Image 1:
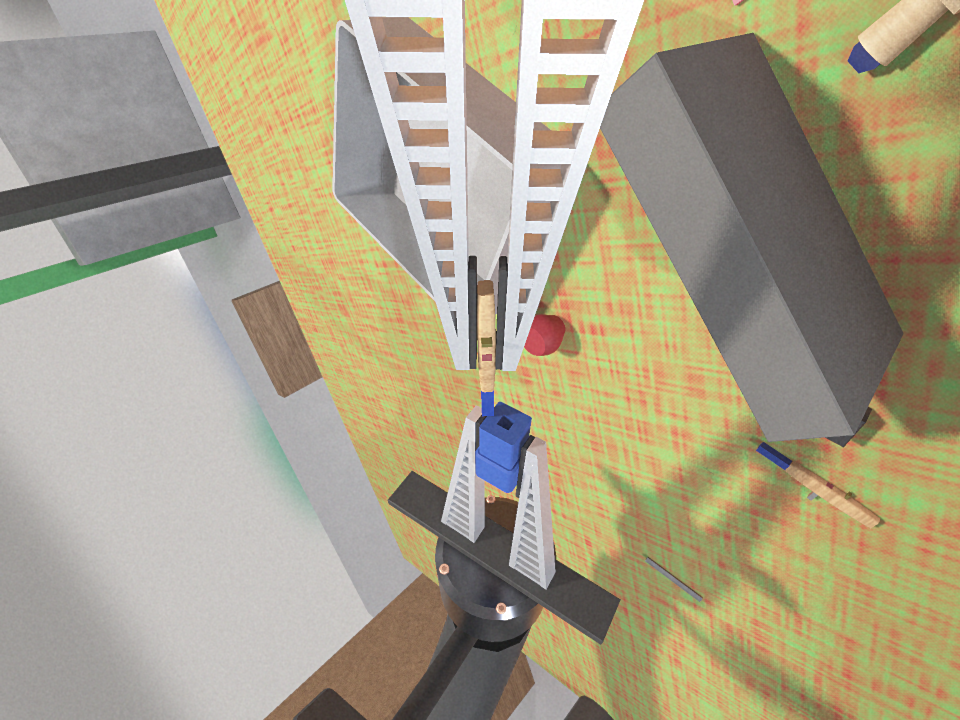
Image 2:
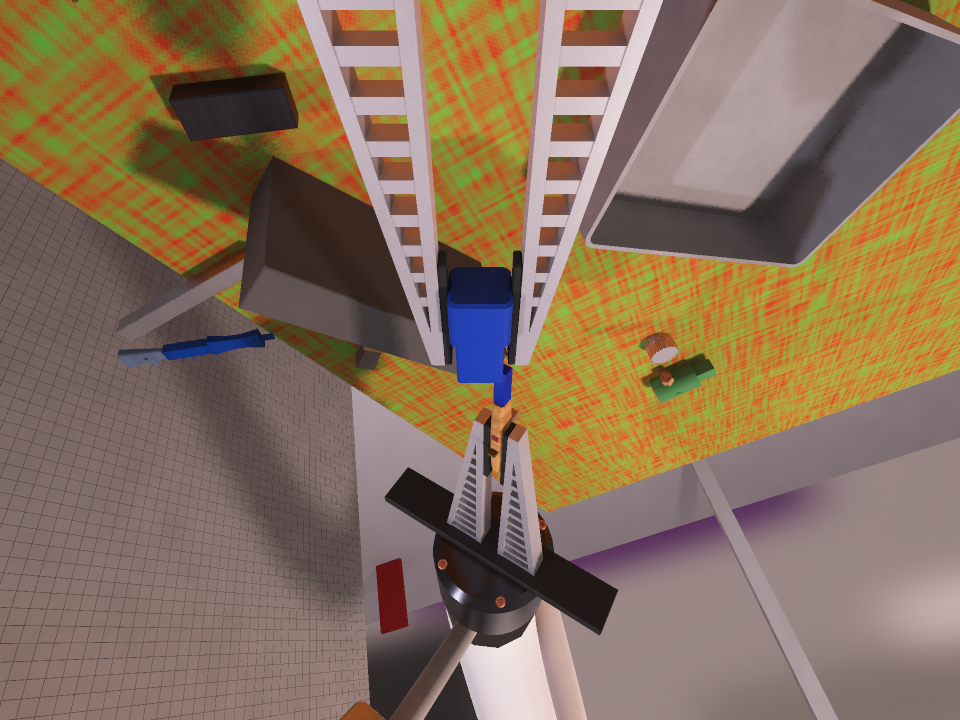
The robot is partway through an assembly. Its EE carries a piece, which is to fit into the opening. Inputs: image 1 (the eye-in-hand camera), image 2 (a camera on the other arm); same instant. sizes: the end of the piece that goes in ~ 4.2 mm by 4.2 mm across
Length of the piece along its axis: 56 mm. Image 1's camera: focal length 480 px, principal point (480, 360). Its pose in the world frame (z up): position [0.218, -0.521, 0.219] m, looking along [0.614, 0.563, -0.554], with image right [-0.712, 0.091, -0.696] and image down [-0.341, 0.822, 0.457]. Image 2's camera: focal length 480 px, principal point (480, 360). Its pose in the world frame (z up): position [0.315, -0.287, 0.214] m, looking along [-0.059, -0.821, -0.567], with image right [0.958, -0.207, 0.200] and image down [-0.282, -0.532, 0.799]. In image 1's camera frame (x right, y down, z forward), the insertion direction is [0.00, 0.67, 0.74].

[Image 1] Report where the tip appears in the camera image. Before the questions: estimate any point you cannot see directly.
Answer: (487, 411)
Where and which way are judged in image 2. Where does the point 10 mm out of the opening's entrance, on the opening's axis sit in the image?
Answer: (479, 385)
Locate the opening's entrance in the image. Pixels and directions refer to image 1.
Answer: (505, 422)
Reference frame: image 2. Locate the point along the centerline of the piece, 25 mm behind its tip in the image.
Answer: (501, 417)
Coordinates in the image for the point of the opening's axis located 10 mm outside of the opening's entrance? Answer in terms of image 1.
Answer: (507, 405)
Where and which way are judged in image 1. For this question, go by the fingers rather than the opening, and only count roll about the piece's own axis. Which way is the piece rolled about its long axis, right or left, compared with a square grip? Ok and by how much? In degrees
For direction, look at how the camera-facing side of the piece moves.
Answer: 2° right
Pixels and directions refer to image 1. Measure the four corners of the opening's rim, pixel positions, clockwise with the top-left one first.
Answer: (503, 414), (515, 420), (508, 430), (496, 424)
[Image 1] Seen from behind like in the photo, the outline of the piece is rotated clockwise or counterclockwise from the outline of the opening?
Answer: counterclockwise
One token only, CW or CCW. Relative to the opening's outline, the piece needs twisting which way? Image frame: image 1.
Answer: CW
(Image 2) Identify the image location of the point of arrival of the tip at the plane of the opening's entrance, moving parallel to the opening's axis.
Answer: (503, 366)
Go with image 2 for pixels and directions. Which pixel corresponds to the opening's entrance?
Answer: (479, 365)
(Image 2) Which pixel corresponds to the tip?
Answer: (503, 368)
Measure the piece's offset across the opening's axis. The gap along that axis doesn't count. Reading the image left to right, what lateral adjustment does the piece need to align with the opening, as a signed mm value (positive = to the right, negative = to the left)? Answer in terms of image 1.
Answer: +6 mm
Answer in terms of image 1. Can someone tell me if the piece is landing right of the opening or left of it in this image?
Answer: It's landing left of it.
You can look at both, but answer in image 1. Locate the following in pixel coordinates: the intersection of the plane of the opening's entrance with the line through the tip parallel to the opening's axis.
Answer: (487, 413)
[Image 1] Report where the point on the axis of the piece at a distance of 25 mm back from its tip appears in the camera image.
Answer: (486, 365)
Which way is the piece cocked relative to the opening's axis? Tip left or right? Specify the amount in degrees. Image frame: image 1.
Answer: 1° right
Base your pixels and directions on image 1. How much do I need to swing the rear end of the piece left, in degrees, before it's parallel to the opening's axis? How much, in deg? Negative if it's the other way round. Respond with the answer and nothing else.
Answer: -1
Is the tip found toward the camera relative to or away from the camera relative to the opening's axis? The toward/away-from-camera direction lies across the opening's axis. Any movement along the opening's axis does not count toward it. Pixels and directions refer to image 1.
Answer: Away
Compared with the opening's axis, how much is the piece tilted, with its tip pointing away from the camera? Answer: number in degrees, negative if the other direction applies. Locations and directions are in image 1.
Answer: 2
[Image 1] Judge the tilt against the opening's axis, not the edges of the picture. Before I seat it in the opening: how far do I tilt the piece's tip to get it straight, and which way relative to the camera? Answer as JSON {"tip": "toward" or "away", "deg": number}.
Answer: {"tip": "toward", "deg": 2}
